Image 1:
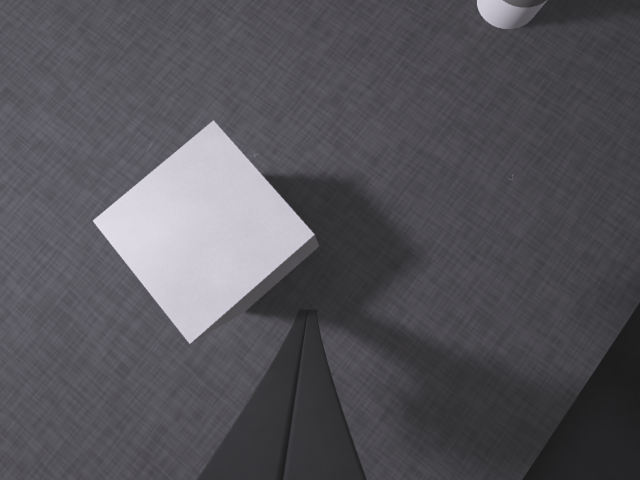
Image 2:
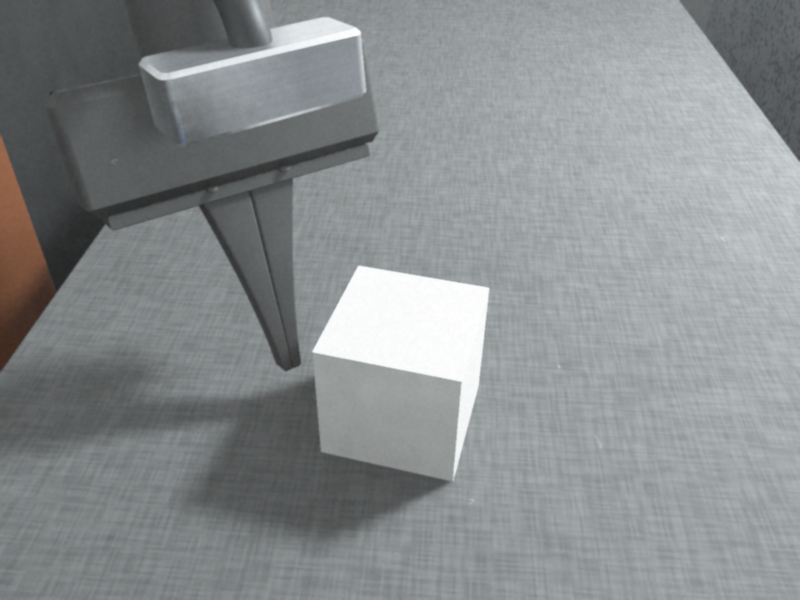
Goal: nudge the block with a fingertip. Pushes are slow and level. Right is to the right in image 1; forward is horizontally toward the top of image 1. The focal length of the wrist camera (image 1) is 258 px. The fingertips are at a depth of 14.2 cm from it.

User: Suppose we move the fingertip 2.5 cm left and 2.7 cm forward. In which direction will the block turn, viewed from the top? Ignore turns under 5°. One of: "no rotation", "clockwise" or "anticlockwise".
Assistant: no rotation

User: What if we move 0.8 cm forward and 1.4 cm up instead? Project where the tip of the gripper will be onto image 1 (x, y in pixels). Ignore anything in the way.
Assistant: [306, 306]

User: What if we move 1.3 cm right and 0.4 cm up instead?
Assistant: [331, 318]
